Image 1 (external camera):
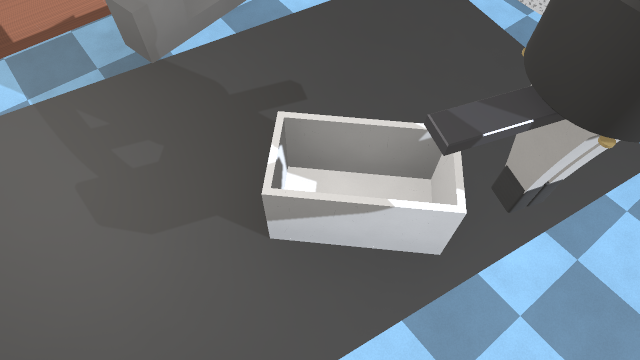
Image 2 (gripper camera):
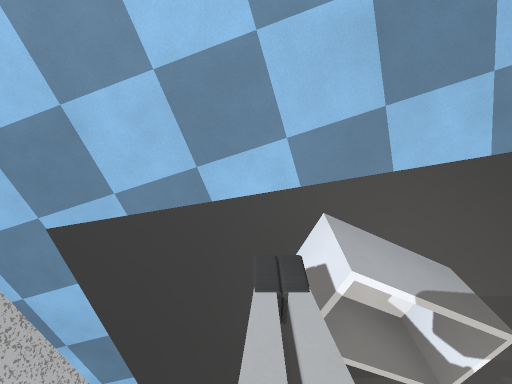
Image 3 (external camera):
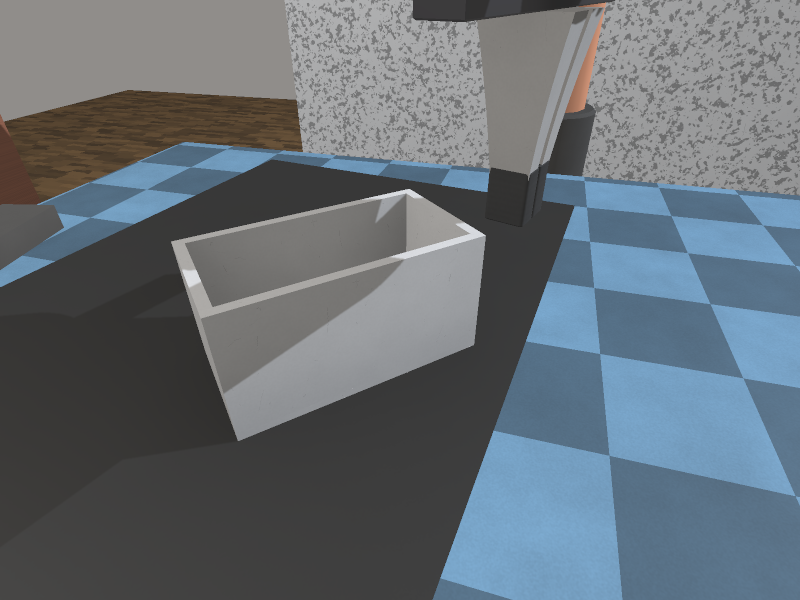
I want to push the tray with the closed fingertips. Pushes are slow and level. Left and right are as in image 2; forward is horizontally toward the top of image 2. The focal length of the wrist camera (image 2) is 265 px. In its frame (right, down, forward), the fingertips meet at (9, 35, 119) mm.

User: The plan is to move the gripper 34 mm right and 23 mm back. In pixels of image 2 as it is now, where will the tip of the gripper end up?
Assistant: (344, 307)

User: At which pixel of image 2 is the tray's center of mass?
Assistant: (379, 296)

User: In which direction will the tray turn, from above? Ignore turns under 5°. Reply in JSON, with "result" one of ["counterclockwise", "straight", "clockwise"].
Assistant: {"result": "straight"}

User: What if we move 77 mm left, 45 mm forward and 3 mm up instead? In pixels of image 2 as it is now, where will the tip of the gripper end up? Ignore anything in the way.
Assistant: (71, 179)

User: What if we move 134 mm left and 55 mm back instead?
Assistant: (21, 352)

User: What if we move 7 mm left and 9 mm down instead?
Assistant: (260, 256)

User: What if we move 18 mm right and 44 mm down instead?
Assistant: (300, 219)

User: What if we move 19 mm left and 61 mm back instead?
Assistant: (237, 358)

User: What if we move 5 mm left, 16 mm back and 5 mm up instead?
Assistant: (266, 304)

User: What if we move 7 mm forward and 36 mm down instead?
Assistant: (272, 215)

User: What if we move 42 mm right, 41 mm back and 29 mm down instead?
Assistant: (339, 289)
